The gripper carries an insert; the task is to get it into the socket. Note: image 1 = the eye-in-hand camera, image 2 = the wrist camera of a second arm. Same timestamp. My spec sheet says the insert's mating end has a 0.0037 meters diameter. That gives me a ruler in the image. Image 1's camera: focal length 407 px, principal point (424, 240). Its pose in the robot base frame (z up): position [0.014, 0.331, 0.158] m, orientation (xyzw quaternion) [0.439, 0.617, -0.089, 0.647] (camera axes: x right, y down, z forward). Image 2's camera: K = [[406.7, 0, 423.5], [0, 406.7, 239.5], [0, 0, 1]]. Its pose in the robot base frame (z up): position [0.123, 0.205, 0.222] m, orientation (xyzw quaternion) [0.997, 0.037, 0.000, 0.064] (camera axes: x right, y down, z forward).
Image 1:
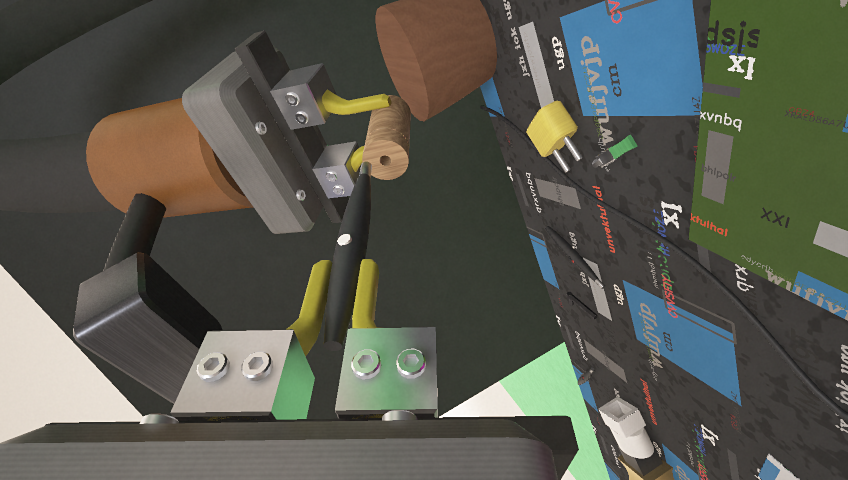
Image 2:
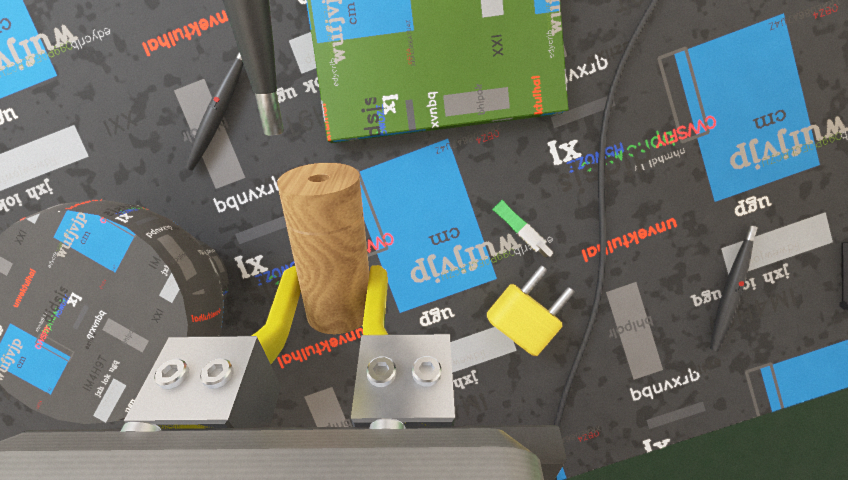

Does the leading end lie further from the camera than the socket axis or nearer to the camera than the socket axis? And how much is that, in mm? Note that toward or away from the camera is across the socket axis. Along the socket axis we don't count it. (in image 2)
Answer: 1.7 mm nearer

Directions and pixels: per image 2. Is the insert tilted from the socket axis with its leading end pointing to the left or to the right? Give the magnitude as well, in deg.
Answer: 0°
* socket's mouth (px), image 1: (385, 160)
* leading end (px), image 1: (366, 165)
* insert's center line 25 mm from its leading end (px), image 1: (358, 212)
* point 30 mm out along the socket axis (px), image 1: (378, 212)
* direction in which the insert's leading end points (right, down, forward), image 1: [0.00, -0.68, 0.73]
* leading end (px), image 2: (274, 132)
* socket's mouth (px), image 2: (319, 177)
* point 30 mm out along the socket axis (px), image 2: (293, 18)
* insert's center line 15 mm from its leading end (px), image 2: (255, 46)
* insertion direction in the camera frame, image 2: [0.01, 0.85, 0.53]
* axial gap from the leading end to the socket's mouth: 11.1 mm
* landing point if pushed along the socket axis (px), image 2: (285, 185)
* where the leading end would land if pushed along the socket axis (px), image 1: (369, 149)

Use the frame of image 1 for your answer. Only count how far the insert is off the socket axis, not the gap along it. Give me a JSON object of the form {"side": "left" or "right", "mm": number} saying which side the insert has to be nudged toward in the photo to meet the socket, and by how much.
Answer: {"side": "right", "mm": 6.2}

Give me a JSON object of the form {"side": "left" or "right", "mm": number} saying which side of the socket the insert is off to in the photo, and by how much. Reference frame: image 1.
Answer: {"side": "left", "mm": 6.2}
